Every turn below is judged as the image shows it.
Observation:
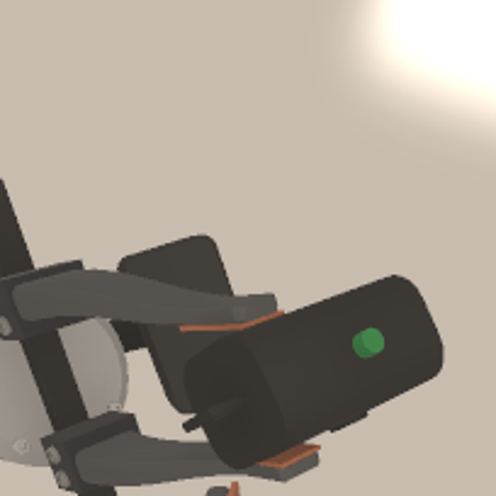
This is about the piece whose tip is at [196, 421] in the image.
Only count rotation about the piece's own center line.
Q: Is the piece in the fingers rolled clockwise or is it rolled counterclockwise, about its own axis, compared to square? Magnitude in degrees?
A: counterclockwise, 18°
